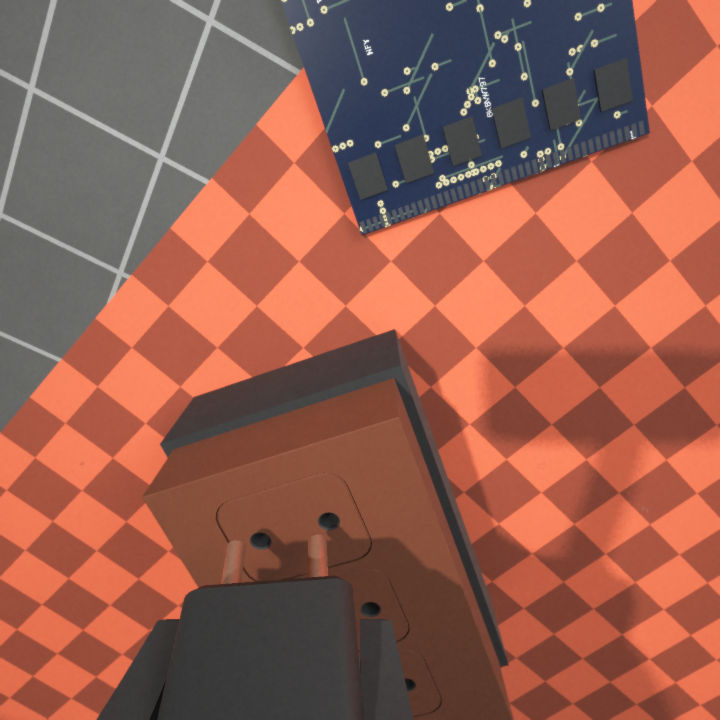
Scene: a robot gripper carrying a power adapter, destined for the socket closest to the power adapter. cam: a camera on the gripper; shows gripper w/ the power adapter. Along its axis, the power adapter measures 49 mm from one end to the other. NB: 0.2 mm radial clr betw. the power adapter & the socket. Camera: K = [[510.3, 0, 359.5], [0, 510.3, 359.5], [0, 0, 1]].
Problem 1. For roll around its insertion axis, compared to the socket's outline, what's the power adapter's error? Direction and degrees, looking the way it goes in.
Clockwise 20°

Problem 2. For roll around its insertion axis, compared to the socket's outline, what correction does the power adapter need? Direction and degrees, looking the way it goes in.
Counterclockwise 20°

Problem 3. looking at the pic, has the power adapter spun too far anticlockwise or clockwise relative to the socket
clockwise

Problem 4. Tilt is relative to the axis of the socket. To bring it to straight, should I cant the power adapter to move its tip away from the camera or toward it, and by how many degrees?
Tip away from the camera, 8°

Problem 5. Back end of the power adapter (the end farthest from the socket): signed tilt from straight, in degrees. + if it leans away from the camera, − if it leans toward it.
8°

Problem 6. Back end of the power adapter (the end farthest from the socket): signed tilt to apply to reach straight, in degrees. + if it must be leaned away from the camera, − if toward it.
-8°

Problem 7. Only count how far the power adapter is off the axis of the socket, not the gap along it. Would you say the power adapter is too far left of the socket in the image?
Yes

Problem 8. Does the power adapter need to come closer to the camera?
No.

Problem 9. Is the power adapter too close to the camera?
Yes.

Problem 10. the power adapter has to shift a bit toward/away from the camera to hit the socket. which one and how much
away, 3.4 mm

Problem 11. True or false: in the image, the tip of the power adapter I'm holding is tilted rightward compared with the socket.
False
